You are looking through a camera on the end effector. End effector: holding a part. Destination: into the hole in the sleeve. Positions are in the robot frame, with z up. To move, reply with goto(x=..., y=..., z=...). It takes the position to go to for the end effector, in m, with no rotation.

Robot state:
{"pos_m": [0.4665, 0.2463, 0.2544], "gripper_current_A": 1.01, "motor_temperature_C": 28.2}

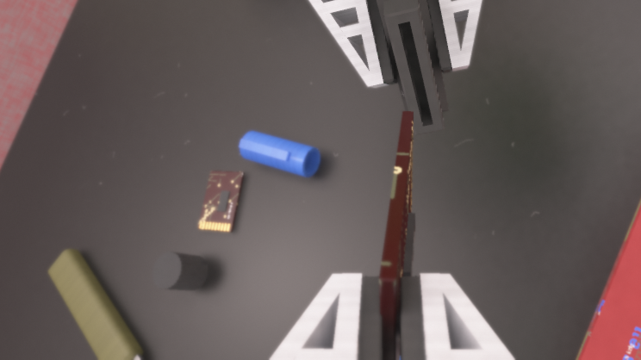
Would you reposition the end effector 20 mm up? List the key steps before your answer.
Now at [0.4665, 0.2463, 0.2544]
Move by [0.0000, 0.0000, 0.0200]
x: 0.4665 + 0.0000 = 0.4665
y: 0.2463 + 0.0000 = 0.2463
z: 0.2544 + 0.0200 = 0.2744
So: goto(x=0.4665, y=0.2463, z=0.2744)
